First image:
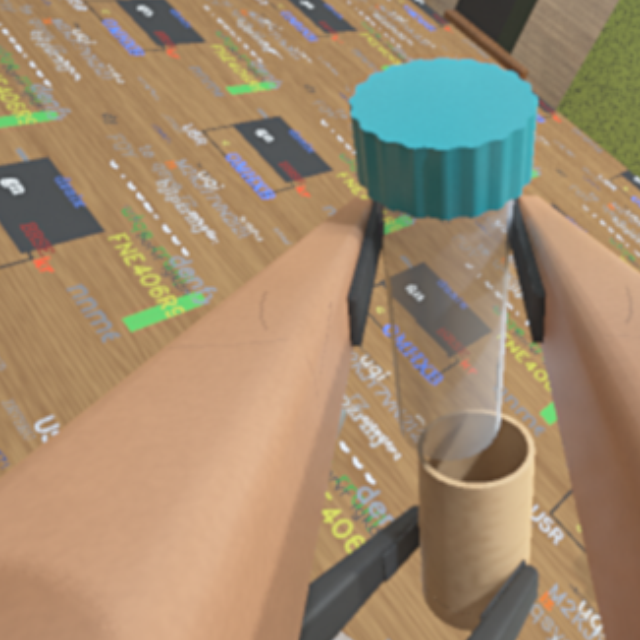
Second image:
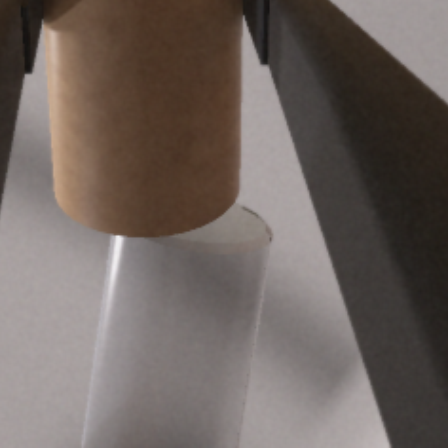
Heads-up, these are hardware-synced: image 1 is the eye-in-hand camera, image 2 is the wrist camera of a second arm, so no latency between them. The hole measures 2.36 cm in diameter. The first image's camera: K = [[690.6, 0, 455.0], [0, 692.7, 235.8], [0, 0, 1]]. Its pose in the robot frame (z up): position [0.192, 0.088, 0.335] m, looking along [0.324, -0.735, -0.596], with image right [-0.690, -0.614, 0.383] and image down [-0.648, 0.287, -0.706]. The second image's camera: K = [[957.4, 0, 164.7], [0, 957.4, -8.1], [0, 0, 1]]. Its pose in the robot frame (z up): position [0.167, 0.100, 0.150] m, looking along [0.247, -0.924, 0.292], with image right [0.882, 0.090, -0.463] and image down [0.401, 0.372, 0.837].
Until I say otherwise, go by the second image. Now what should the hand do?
Swing the grasped vial's back end 9° right and 14° away from the camera, pivoting on its leading end. Move the grasped vial 0.0066 m left and 0.0005 m away from the camera. Then guide it straight in.
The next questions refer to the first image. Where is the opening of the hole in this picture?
x=475, y=445
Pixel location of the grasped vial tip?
x=449, y=418
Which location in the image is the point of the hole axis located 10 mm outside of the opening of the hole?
x=475, y=408
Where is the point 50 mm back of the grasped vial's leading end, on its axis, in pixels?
x=446, y=246
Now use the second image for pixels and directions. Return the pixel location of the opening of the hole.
x=147, y=182
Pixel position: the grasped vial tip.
x=194, y=214
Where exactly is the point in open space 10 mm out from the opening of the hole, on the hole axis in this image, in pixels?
x=148, y=242
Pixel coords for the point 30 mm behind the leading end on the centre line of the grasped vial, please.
x=164, y=412
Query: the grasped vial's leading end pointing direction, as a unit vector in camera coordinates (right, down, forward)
[0.14, -0.98, -0.11]
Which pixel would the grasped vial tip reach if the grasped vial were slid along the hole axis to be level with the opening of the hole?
x=194, y=184
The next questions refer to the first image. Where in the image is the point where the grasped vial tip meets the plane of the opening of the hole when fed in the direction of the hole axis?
x=449, y=436
